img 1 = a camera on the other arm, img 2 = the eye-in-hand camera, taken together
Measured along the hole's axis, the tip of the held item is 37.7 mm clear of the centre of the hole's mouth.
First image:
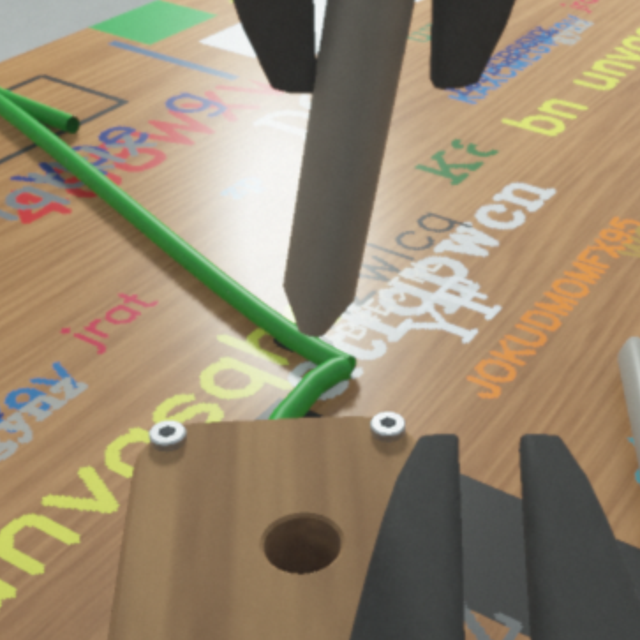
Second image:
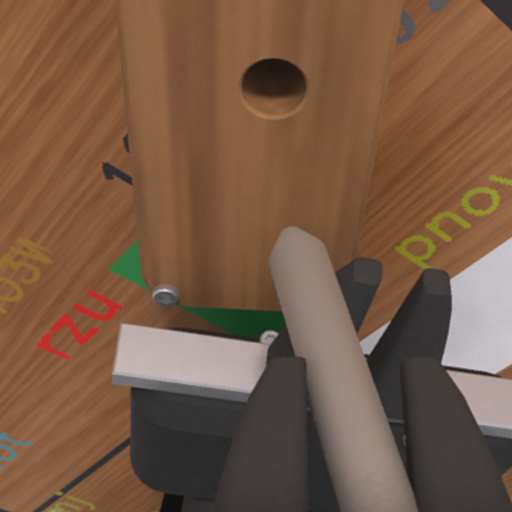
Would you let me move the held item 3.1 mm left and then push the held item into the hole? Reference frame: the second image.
No. Swing the held item's rear end 12 degrees left and 5 degrees farther from the camera, pivoting on its tip. Then make that move, and guide it straight in.

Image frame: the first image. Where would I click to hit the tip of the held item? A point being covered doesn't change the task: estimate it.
[312, 329]

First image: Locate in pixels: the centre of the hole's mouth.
[302, 542]

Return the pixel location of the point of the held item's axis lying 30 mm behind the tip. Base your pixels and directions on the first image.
[355, 83]

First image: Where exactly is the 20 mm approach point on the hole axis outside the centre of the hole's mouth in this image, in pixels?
[295, 442]

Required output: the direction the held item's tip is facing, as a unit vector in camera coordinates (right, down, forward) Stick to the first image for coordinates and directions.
[-0.22, 0.78, 0.59]

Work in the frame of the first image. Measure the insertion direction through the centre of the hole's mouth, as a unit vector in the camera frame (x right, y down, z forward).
[-0.04, 0.71, 0.70]

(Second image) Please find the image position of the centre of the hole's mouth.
[273, 89]

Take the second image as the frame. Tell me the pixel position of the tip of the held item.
[290, 236]

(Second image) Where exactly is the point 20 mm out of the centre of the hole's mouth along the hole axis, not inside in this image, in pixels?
[272, 163]

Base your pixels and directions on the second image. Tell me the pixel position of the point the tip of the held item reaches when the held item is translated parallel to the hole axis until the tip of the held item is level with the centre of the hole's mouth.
[290, 86]

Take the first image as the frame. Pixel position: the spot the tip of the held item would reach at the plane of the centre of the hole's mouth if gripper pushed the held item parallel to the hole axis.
[322, 536]
